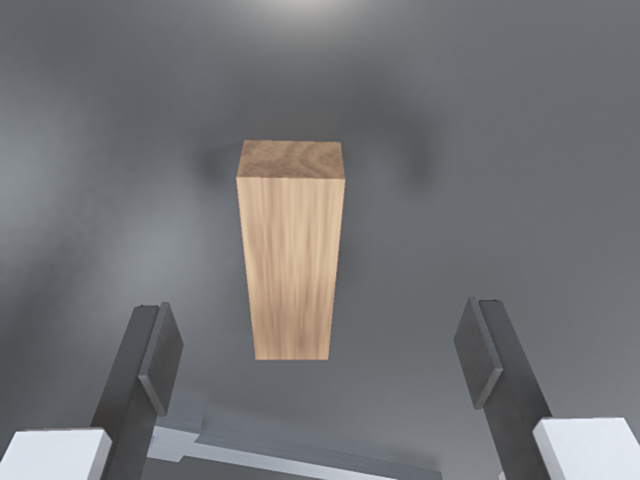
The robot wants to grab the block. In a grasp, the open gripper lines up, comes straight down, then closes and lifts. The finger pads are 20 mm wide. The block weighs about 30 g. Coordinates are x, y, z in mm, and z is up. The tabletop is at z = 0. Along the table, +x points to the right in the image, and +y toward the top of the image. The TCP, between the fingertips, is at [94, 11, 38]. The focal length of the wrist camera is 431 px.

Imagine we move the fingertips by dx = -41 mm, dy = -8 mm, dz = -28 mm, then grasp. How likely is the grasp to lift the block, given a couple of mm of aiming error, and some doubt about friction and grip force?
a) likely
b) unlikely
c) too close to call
b

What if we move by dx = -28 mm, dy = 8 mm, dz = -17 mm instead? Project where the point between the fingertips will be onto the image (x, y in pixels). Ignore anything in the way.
[228, 263]

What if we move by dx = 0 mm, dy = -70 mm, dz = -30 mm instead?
[318, 363]

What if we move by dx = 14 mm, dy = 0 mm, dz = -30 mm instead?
[357, 249]

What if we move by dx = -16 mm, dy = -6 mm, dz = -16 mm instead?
[270, 293]
